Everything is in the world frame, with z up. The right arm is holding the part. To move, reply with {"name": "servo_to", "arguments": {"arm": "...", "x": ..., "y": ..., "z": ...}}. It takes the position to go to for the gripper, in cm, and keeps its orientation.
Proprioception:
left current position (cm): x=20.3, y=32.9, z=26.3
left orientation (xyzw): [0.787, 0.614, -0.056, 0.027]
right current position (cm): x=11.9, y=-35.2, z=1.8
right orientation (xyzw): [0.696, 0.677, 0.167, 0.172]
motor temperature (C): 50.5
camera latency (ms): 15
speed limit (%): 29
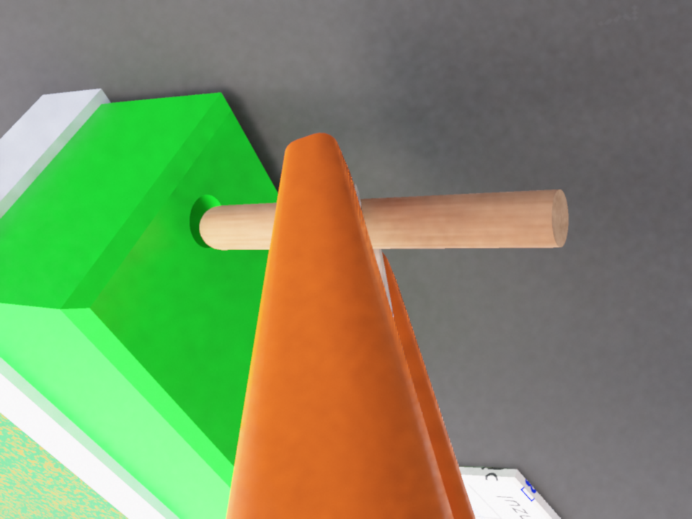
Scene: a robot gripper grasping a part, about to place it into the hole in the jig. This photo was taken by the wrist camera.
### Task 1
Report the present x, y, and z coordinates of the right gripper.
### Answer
x=11.9, y=-35.2, z=1.8
